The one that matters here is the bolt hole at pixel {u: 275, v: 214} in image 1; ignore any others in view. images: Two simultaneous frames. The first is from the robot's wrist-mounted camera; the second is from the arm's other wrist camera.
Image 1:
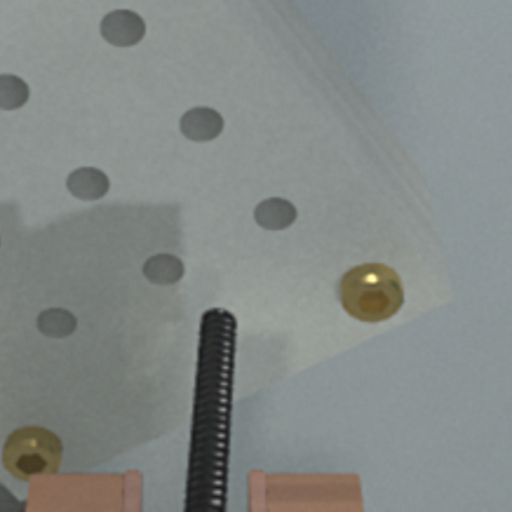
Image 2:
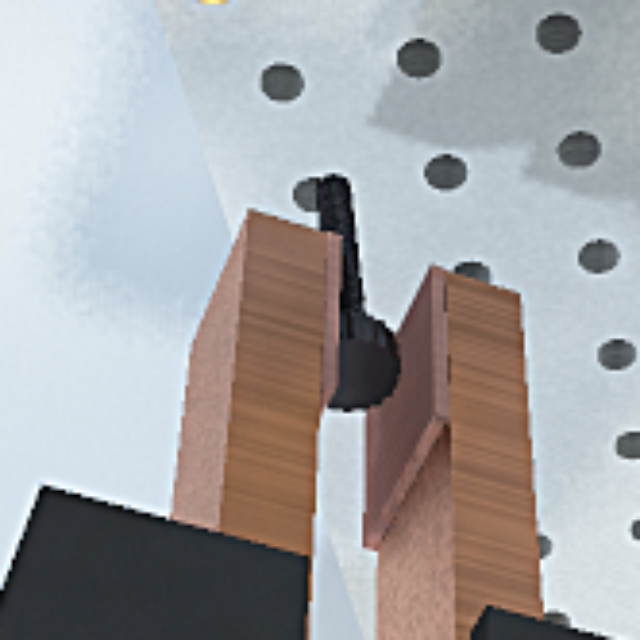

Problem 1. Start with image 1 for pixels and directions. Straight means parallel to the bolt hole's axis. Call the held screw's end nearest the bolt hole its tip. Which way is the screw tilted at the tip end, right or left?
Right

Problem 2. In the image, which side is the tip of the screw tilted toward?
Right

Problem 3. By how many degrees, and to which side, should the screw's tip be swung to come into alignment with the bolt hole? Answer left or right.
5 degrees, left

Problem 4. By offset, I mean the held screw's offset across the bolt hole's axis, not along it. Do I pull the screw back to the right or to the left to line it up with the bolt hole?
right

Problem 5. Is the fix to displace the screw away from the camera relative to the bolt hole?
Yes

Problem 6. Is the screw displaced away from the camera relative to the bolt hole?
No

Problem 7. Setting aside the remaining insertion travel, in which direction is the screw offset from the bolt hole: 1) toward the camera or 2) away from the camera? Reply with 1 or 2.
1
